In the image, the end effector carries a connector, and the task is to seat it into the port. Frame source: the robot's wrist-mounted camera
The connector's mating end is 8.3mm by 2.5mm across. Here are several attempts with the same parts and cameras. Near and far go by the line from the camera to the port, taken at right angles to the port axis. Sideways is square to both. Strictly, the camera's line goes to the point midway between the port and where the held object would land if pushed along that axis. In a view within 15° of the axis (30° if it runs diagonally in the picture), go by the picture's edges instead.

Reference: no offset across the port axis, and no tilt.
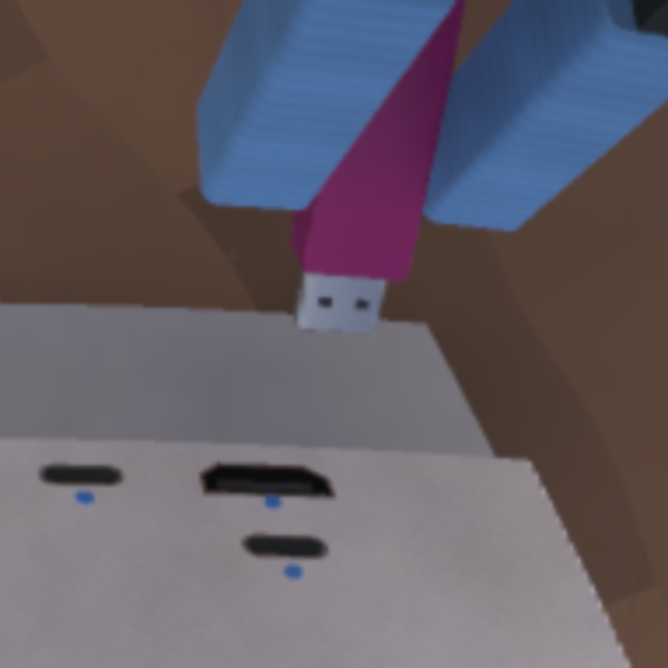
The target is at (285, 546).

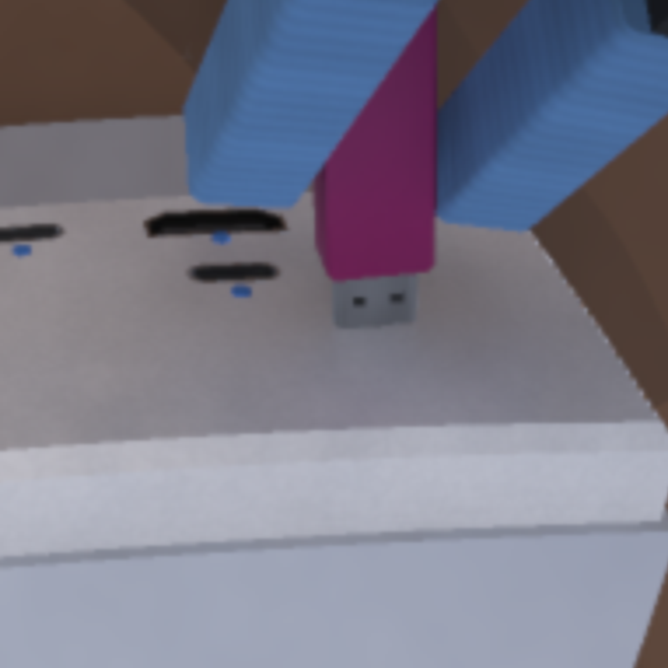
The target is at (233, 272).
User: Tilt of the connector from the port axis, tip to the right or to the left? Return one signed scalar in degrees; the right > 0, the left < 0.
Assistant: 5
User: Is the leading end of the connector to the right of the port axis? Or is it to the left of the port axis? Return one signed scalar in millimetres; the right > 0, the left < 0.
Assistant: 14
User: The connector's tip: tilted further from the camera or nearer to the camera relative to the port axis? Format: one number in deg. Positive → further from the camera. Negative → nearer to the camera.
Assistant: 5
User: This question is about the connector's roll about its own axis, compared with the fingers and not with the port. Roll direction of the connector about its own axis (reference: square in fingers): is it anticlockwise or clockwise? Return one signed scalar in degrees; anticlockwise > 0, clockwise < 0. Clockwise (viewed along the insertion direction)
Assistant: -1

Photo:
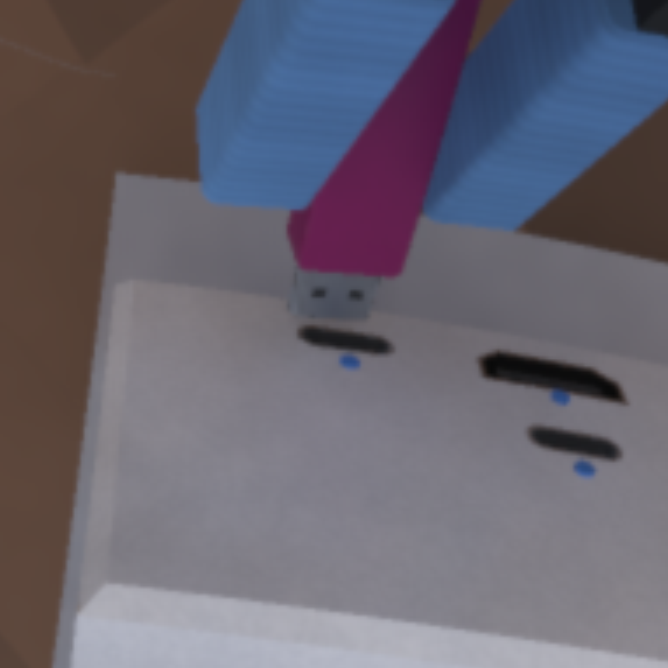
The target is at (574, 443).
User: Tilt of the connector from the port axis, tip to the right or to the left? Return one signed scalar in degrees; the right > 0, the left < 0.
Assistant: -4
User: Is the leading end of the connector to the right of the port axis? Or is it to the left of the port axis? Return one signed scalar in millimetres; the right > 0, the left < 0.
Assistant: -26
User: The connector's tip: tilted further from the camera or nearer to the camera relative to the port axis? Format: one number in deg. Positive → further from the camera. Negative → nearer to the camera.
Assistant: 8
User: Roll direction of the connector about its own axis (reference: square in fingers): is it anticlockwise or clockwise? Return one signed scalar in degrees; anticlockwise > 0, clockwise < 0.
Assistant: 0

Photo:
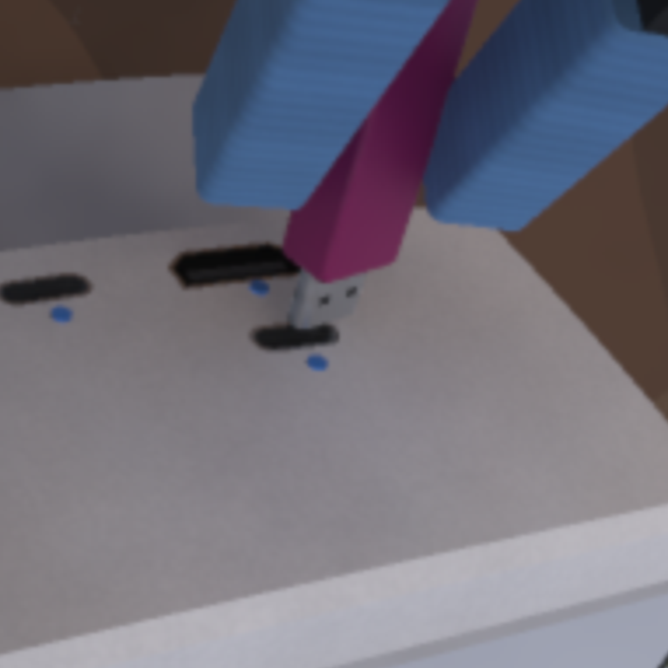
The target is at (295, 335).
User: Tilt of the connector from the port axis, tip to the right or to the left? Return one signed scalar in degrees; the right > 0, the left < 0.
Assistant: 0
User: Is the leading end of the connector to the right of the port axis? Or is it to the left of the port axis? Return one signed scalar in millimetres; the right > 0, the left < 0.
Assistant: 2
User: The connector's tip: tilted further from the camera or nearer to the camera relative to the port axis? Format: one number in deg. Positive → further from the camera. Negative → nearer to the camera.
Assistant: -1
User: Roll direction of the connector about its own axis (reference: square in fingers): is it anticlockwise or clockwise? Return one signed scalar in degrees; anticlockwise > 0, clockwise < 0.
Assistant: 31

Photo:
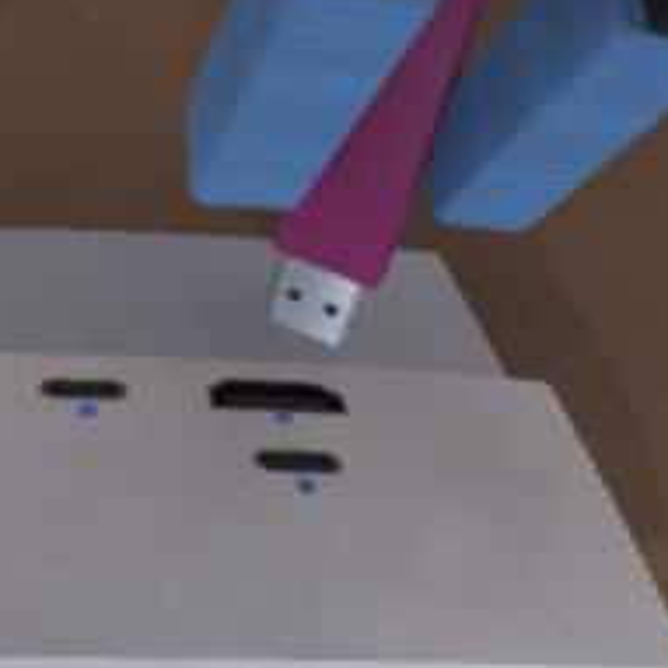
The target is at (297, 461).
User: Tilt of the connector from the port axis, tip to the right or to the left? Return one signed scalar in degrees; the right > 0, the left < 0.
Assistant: -8
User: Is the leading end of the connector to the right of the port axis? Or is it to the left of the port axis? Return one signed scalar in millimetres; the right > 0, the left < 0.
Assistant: -2
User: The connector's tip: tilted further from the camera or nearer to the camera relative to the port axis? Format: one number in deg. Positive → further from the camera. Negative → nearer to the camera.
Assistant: -14
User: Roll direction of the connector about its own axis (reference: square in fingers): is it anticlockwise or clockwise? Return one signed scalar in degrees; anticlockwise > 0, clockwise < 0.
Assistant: -26

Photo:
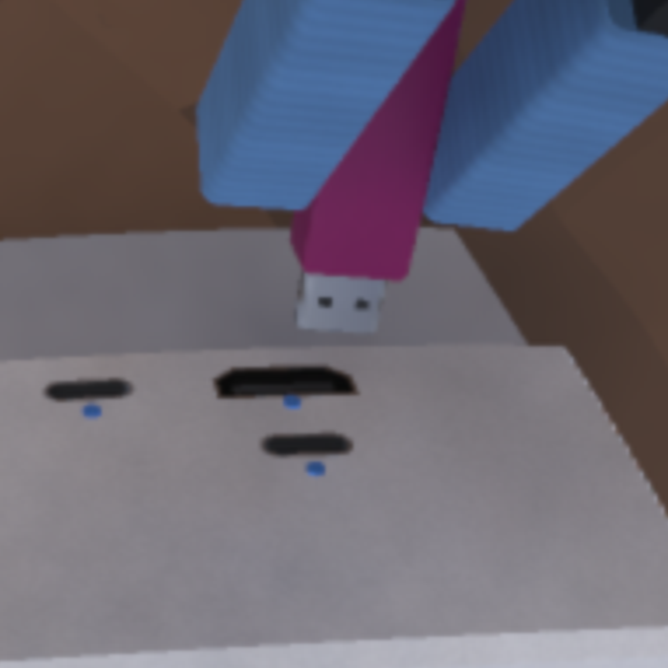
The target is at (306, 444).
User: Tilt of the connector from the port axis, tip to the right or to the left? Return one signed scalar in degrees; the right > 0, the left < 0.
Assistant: -5
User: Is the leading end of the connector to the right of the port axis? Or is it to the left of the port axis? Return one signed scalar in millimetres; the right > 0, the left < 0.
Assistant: 2
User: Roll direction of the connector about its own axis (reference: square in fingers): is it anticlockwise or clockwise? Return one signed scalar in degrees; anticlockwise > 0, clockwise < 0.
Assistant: 0

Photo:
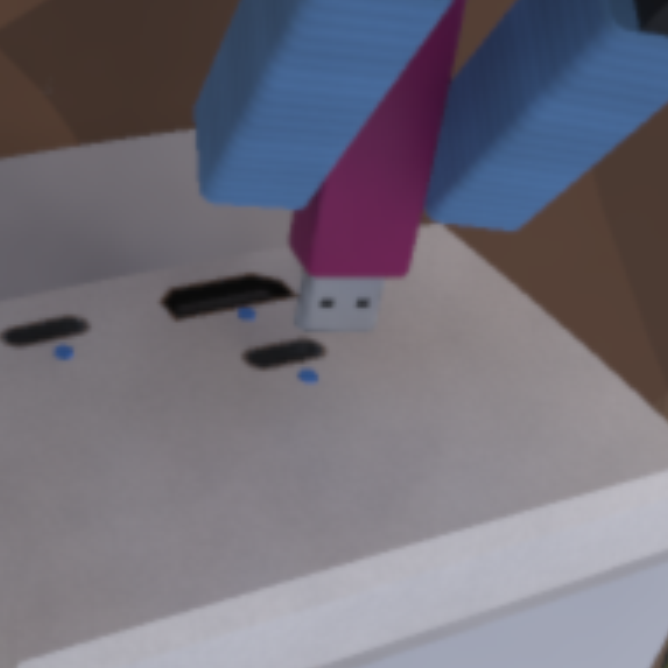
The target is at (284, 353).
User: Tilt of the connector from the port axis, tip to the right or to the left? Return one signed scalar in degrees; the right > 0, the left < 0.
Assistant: 0
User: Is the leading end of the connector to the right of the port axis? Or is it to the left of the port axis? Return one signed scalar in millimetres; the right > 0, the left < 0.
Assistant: 4
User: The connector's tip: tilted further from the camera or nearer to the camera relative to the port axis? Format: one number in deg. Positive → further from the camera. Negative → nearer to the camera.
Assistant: -3
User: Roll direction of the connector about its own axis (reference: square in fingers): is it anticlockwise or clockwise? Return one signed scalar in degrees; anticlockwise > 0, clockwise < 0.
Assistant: 7

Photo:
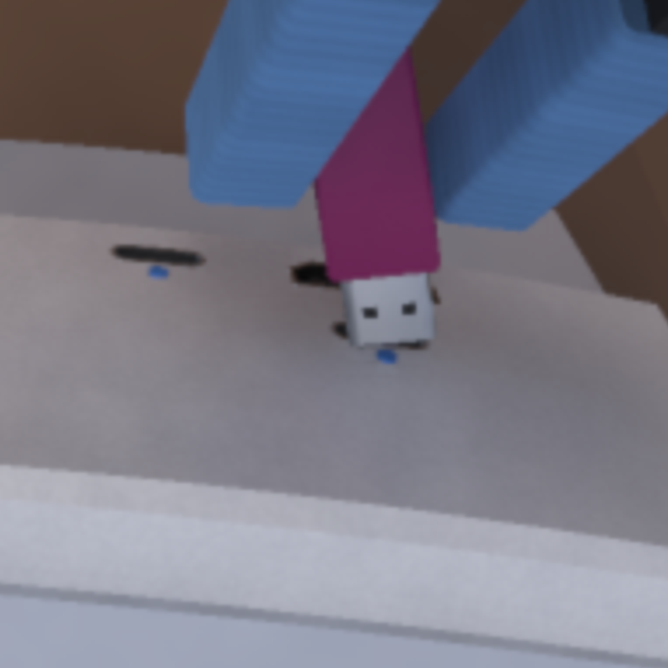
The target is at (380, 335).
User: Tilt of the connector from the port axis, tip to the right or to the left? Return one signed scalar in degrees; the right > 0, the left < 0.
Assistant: 19
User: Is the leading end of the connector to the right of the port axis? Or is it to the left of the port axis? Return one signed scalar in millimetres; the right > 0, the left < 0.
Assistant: 1
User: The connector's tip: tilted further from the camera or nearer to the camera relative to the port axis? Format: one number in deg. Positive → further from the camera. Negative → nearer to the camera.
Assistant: -7
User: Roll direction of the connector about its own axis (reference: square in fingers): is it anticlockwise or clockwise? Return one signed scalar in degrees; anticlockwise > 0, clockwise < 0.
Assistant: -14
